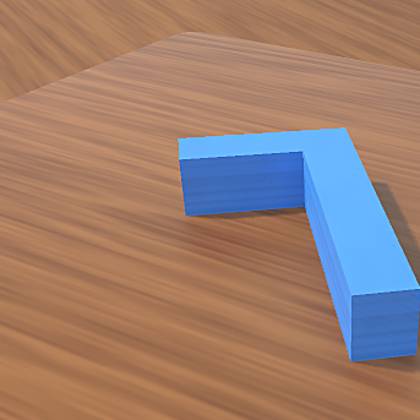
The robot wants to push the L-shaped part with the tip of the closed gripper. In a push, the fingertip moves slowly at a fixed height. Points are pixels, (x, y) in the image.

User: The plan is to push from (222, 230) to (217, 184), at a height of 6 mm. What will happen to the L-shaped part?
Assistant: It slides, and turns clockwise by about 10° (seen from above).
